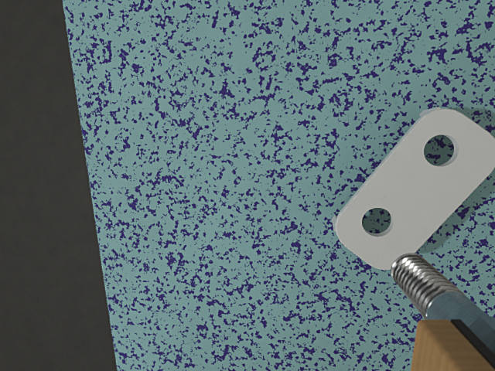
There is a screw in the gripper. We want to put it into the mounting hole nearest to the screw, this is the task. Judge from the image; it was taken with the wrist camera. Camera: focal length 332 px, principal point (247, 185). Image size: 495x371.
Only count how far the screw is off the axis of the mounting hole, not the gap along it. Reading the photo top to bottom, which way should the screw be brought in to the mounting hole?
Toward the top
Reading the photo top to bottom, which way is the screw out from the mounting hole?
Toward the bottom
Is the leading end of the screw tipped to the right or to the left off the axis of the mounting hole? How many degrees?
11° left
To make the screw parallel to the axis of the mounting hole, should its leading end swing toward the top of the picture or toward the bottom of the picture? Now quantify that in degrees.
5° down
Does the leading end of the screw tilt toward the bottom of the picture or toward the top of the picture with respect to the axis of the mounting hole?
Up
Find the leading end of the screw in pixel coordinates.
(408, 269)
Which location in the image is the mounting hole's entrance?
(377, 222)
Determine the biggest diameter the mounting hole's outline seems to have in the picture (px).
32
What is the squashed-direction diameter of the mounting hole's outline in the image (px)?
29
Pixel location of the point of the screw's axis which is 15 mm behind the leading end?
(433, 295)
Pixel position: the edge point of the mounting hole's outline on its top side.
(378, 207)
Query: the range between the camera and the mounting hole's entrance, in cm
16.2 cm
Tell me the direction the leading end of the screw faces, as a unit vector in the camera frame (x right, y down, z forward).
[0.00, -0.25, 0.97]
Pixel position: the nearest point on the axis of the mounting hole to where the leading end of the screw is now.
(402, 259)
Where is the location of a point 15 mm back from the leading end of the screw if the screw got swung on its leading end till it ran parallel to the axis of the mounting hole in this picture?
(423, 290)
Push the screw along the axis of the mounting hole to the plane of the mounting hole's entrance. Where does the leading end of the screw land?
(381, 229)
